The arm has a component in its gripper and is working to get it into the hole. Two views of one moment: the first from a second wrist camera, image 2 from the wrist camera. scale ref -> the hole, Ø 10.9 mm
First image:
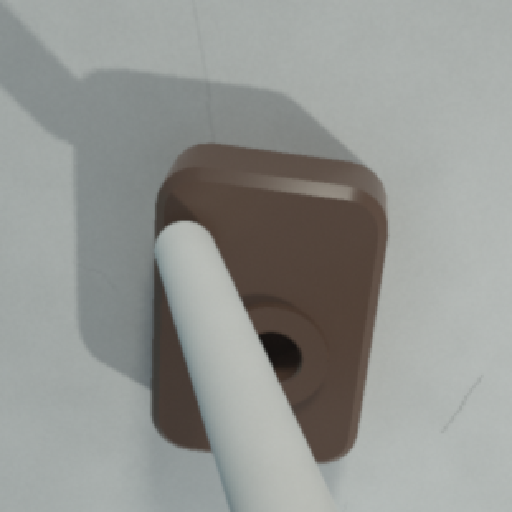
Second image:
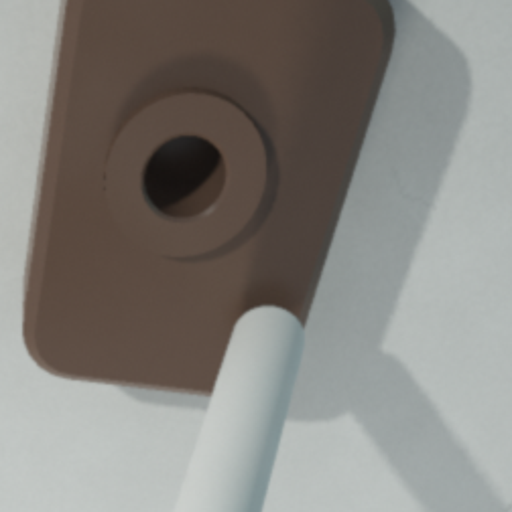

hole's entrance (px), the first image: [271, 359]
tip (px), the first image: [185, 250]
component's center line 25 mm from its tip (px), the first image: [204, 302]
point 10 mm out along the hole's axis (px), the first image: [267, 385]
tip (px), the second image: [268, 339]
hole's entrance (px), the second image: [185, 179]
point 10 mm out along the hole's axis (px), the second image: [191, 211]
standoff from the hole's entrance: 2 mm
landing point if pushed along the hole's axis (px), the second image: [267, 334]
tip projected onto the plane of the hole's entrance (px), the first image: [186, 247]
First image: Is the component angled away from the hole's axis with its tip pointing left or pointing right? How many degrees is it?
14° left
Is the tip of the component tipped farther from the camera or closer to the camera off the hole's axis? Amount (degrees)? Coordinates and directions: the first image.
8° farther
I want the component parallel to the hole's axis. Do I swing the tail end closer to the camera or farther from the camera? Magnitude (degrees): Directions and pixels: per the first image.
8° farther
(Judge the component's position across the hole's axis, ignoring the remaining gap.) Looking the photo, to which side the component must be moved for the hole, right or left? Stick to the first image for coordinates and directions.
Right
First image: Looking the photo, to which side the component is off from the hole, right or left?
Left
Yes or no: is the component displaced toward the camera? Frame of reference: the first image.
Yes
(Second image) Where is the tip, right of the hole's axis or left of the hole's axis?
right
